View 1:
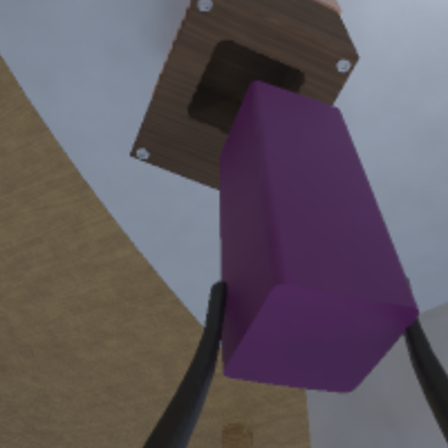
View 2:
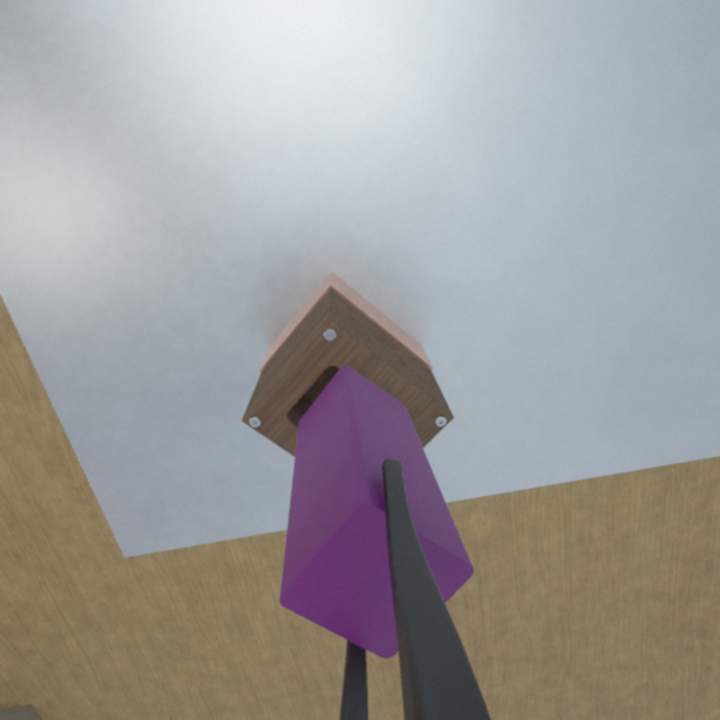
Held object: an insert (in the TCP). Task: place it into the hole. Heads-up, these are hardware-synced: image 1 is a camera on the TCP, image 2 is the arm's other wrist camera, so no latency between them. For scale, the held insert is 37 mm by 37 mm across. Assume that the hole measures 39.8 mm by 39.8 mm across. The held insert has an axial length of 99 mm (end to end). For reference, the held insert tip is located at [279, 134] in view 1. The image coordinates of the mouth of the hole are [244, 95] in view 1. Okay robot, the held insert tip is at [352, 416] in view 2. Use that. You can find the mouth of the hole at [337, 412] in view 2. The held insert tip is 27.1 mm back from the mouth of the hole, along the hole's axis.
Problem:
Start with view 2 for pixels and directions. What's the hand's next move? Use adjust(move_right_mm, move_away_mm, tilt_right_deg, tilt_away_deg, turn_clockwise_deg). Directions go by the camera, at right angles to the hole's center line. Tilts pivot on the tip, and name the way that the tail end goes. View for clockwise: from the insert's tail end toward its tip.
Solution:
adjust(-7.5, 12.5, -2, 3, 3)

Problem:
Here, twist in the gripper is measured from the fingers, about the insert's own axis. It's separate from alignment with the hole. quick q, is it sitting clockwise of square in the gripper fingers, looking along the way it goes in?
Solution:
yes
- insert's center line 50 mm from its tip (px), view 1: [294, 218]
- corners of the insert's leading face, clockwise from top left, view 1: [252, 78], [343, 109], [303, 184], [218, 159]
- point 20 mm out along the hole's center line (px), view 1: [243, 117]
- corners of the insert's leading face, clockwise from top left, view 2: [344, 363], [408, 407], [359, 465], [296, 425]
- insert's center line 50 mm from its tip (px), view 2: [361, 477]
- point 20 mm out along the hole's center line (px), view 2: [336, 432]
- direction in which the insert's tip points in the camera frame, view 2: [-0.07, -0.30, 0.95]
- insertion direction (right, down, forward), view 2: [-0.03, -0.35, 0.94]
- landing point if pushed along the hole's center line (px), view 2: [351, 391]
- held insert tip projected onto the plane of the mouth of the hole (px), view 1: [277, 103]
